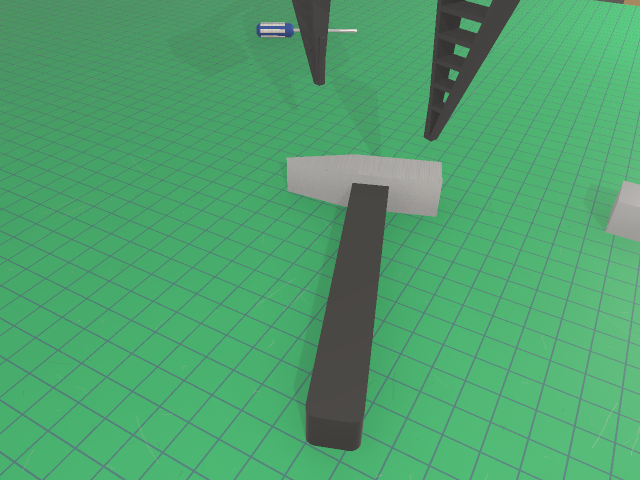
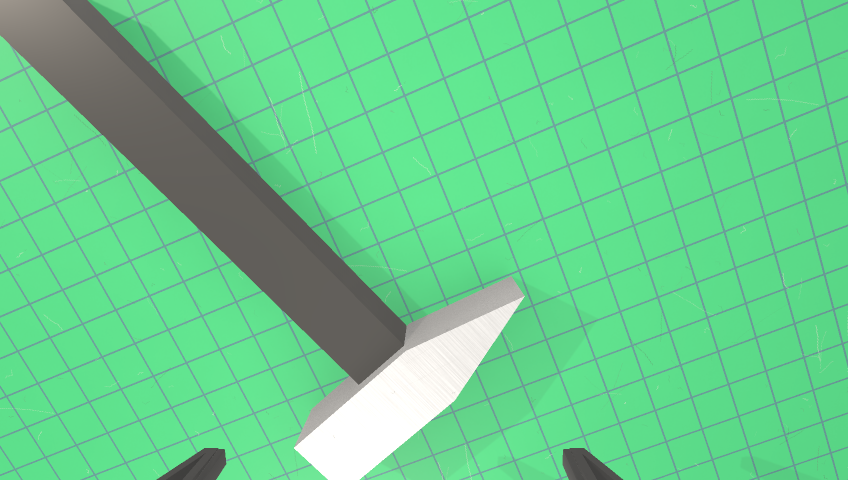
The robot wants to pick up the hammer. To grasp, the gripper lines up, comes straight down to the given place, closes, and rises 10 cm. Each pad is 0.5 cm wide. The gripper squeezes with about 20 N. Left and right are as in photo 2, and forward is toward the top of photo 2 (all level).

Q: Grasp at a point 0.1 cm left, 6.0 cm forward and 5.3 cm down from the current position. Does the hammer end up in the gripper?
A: No.
